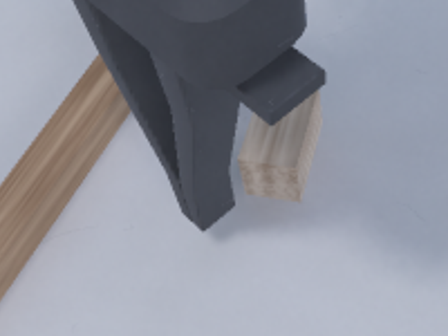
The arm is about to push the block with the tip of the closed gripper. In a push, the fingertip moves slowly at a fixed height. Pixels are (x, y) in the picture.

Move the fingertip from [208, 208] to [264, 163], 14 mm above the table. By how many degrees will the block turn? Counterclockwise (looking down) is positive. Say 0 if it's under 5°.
0
